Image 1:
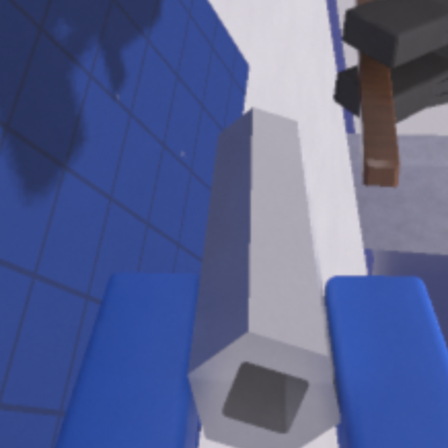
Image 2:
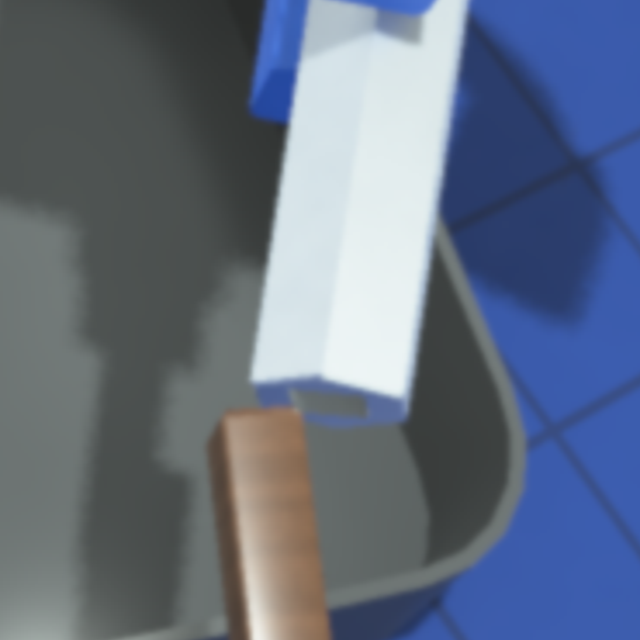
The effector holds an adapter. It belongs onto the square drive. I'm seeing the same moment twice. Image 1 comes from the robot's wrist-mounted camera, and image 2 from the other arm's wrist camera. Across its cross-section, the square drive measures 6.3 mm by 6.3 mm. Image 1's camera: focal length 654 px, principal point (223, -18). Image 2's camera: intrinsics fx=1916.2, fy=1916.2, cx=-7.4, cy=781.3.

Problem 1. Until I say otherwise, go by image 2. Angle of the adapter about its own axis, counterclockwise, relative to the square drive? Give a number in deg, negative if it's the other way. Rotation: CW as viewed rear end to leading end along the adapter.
-19.4
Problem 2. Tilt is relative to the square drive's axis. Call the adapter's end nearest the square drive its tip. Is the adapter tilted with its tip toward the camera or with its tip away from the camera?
It's tilted 2.2° with its tip away from the camera.
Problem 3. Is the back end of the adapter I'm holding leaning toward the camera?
Yes.
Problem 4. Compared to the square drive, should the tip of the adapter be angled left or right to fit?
Right.
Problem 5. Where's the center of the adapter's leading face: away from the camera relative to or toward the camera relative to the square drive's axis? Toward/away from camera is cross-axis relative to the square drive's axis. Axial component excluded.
away
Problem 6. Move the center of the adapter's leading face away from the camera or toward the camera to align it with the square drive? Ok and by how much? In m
toward, 0.0231 m
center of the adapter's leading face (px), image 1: (262, 147)
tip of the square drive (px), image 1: (381, 177)
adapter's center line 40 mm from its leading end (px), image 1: (264, 334)
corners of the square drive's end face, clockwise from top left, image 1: (367, 165), (397, 167), (395, 188), (365, 186)
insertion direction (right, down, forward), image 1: [0.15, -0.47, 0.87]
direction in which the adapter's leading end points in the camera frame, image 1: [0.05, -0.25, 0.97]
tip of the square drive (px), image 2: (251, 418)
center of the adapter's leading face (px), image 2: (328, 404)
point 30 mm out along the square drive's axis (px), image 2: (208, 60)
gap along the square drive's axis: 0.0083 m
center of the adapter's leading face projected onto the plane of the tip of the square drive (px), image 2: (340, 493)
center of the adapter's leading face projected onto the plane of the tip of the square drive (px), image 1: (266, 115)
